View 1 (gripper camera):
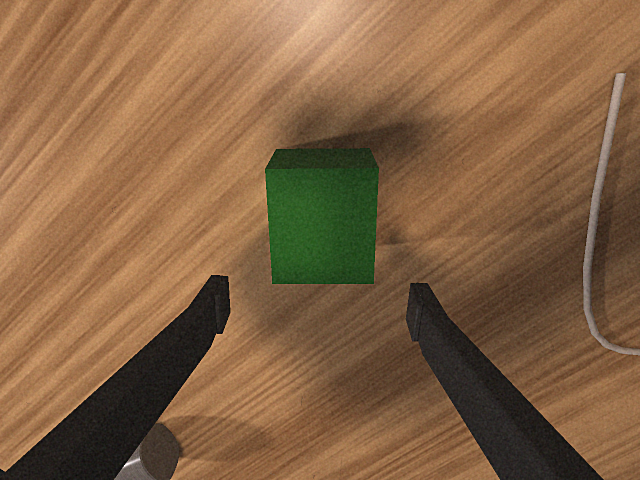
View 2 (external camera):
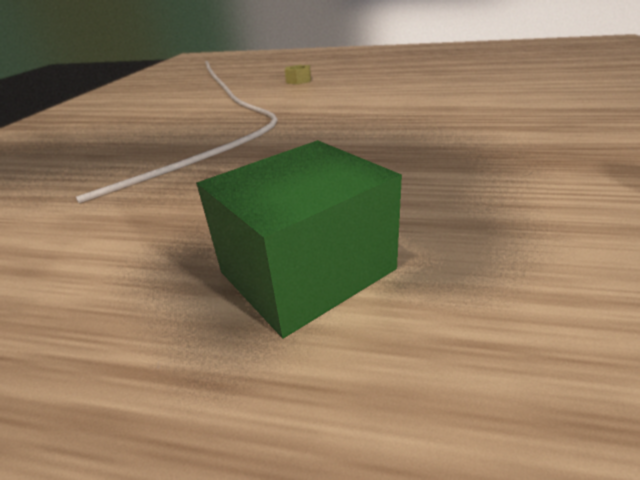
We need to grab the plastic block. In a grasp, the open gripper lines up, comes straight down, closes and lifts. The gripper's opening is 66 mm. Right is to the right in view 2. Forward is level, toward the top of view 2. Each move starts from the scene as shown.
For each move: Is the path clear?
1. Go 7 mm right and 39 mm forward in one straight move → Yes
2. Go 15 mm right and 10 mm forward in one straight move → Yes
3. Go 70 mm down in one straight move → Yes
